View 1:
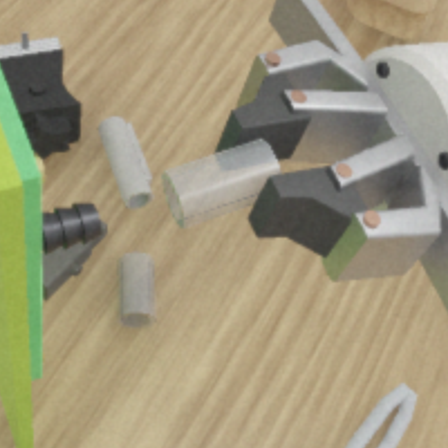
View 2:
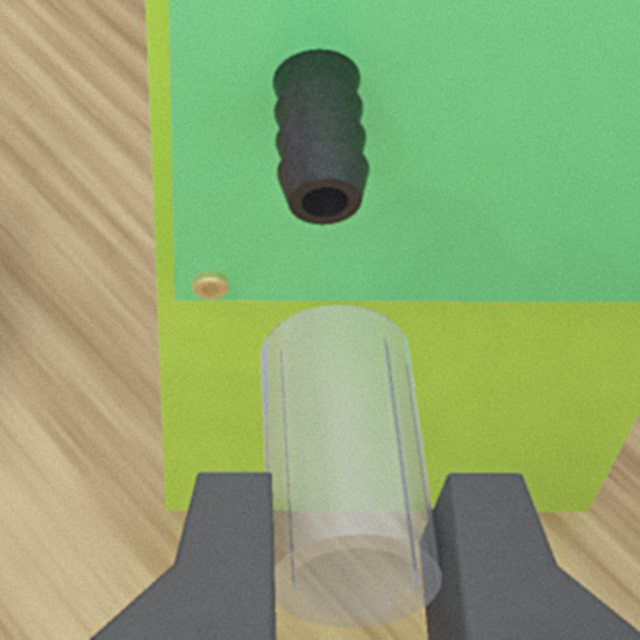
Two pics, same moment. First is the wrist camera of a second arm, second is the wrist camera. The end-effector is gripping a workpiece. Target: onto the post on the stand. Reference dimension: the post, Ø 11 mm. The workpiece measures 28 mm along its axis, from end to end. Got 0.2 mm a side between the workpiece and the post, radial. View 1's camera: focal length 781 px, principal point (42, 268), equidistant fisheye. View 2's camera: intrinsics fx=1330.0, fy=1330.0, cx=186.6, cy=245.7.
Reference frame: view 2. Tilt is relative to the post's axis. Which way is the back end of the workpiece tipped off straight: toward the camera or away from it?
The back end is tipped toward the camera.
